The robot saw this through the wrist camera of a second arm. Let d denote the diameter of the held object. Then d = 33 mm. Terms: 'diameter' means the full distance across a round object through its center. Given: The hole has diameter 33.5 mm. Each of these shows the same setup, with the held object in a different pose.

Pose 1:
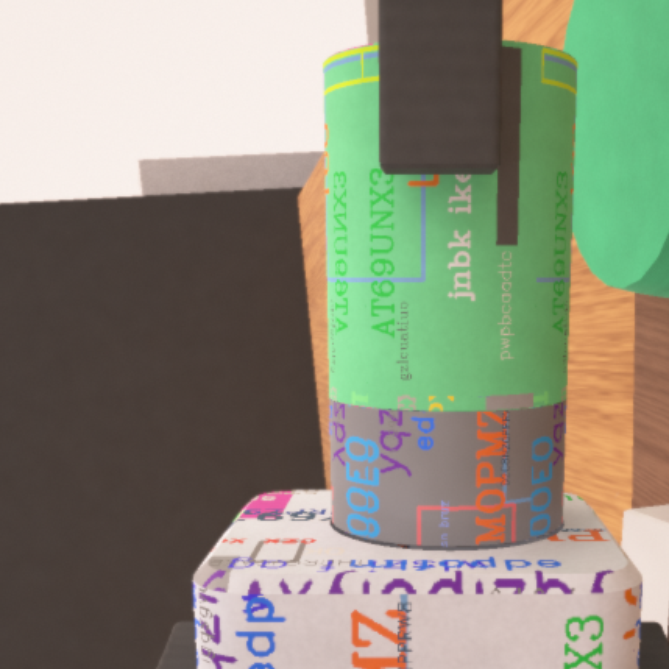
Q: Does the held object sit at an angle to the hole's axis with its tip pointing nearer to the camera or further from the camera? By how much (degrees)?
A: 0°
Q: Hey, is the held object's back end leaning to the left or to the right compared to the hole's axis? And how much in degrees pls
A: 0°
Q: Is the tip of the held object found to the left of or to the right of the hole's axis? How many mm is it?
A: 0.0 mm
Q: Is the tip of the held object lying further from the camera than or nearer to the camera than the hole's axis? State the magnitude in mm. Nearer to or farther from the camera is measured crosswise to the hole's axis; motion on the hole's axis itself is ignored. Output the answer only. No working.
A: 0.0 mm
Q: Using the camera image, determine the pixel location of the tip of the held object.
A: x=446, y=519
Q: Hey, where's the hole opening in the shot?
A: x=446, y=520
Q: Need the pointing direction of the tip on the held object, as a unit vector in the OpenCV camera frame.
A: [0.00, 0.97, 0.22]
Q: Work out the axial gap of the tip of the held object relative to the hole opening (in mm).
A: 0.2 mm

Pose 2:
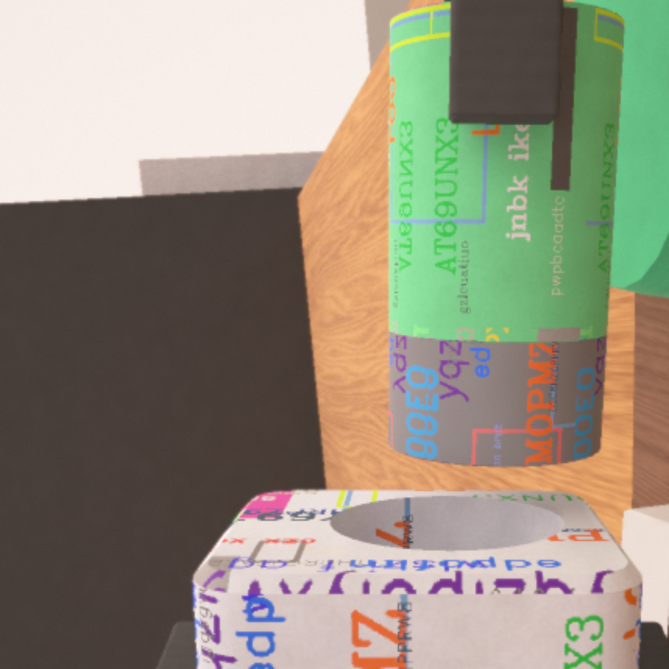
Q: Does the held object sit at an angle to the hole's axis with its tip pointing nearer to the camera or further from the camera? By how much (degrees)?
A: Further, 2°
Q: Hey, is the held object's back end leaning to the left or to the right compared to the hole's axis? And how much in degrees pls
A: Right, 1°
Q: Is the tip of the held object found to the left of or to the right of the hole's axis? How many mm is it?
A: Right, 6.9 mm
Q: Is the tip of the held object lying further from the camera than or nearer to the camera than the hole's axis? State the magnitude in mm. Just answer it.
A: Further, 16.2 mm
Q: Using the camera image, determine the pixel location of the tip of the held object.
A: x=493, y=445
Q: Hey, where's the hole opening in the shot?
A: x=446, y=520
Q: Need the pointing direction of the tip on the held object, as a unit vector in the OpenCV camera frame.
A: [-0.01, 0.97, 0.26]
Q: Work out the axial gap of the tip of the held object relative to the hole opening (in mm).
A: 8.2 mm

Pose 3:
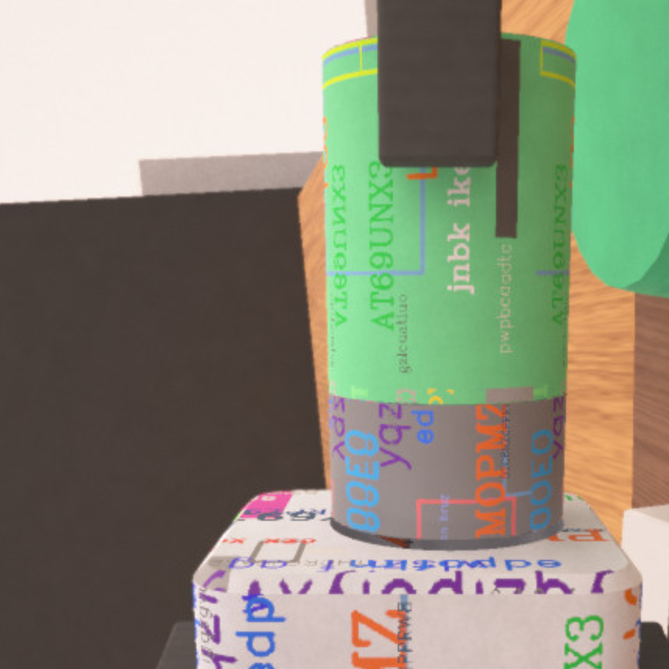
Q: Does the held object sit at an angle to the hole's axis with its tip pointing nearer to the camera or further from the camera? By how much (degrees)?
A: 0°
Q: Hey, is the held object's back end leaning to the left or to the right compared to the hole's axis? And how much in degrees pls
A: 0°
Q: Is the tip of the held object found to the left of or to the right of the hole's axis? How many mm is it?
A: 0.0 mm
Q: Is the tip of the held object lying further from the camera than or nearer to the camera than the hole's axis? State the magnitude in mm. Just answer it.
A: 0.0 mm
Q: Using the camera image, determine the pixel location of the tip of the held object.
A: x=446, y=513
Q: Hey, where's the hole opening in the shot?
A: x=446, y=520
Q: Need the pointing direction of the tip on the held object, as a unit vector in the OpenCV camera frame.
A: [0.00, 0.98, 0.22]
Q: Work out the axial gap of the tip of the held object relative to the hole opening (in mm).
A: 1.0 mm
